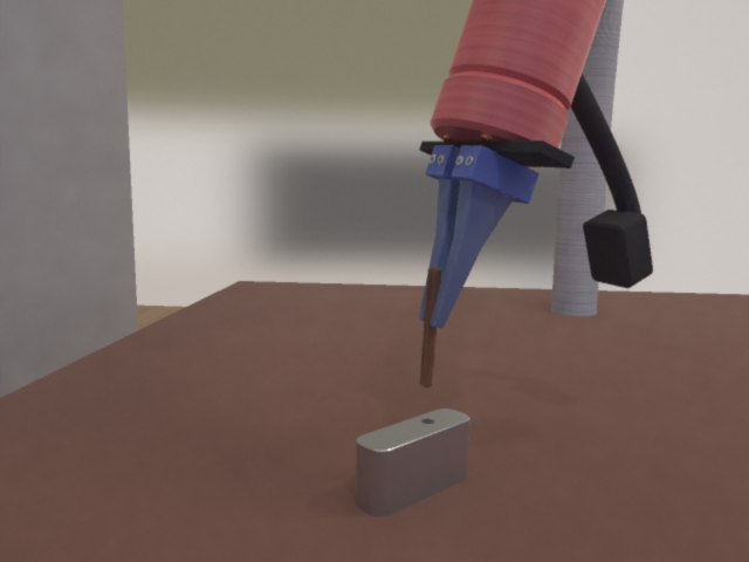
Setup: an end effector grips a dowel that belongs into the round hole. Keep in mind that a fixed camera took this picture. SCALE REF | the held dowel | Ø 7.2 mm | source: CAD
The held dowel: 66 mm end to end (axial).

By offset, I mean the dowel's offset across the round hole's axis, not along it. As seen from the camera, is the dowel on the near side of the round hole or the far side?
far
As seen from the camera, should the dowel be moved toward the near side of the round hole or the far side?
near
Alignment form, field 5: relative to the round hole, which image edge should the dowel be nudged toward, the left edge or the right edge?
Right edge
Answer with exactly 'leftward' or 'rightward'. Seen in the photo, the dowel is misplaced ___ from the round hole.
leftward
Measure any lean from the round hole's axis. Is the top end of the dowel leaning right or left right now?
Right
